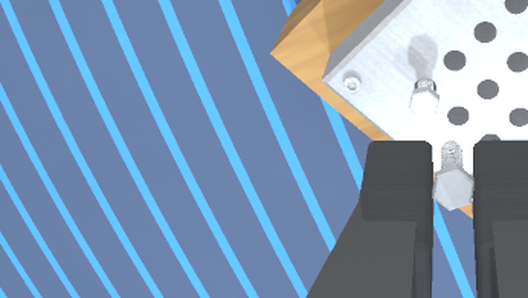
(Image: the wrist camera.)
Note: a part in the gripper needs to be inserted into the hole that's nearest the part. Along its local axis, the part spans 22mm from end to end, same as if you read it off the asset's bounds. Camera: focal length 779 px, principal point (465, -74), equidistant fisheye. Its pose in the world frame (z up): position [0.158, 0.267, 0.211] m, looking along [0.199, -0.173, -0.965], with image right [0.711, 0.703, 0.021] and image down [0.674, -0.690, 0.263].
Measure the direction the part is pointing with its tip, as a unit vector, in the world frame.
[0.17, -0.19, -0.97]
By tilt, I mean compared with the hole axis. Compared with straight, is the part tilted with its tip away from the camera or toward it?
It's tilted with its tip away from the camera.
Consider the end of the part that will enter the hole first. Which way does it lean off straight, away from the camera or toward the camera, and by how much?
Away from the camera, 14.8°
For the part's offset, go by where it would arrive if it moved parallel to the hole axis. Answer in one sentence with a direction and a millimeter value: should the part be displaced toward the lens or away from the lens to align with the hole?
It should be displaced 1 mm away from the lens.
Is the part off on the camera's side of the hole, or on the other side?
the camera's side
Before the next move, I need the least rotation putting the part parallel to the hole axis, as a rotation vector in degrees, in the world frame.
[11, 10, 0]
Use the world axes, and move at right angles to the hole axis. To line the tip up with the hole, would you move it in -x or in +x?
+x
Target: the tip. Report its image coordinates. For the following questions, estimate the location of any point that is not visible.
(451, 150)
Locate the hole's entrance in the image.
(454, 60)
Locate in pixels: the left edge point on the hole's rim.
(443, 60)
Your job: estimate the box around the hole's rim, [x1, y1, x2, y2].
[443, 50, 466, 70]
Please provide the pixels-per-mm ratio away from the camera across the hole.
3.9
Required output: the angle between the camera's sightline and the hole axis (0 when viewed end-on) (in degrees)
25.1°
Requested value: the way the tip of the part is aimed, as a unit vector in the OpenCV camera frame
[-0.03, -0.01, 1.00]
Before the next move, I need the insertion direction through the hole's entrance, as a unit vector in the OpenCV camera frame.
[-0.02, -0.26, 0.96]
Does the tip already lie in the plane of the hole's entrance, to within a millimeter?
no
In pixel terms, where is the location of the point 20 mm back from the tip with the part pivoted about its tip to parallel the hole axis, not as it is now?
(452, 214)
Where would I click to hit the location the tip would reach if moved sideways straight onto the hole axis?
(456, 155)
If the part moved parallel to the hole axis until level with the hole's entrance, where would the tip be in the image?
(450, 56)
